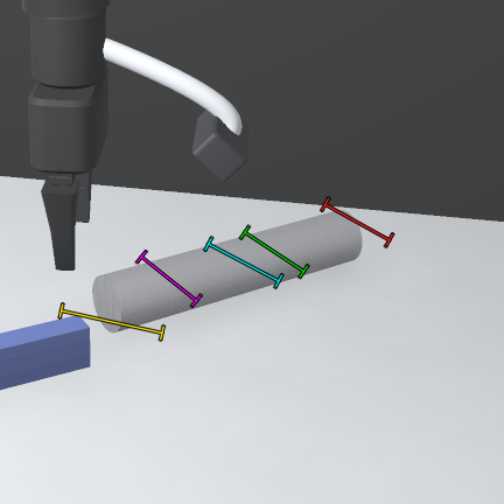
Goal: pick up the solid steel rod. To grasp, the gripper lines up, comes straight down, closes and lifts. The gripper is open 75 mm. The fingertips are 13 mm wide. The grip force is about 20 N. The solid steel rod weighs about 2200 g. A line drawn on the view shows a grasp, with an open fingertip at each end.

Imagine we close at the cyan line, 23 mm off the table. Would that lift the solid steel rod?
No.
